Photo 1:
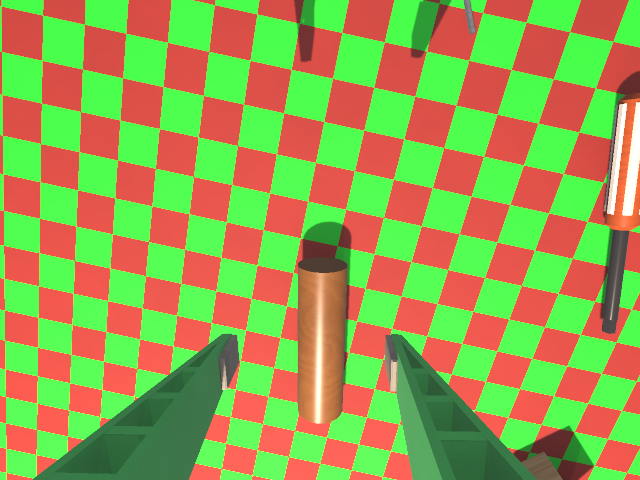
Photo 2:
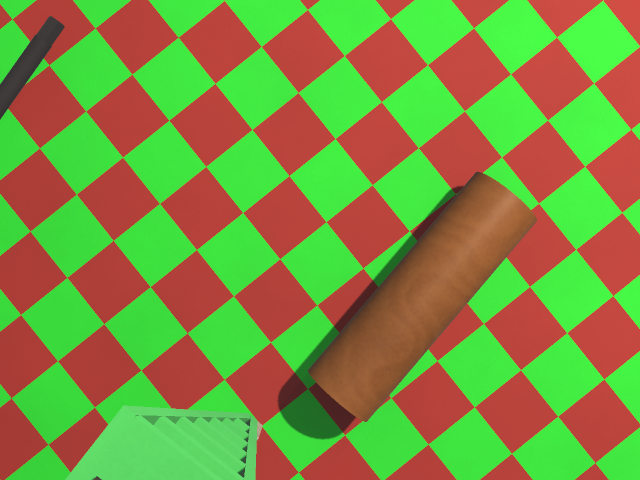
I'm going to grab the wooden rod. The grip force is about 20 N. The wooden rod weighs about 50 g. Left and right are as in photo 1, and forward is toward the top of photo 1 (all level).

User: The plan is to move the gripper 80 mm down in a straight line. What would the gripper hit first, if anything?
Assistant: Nothing
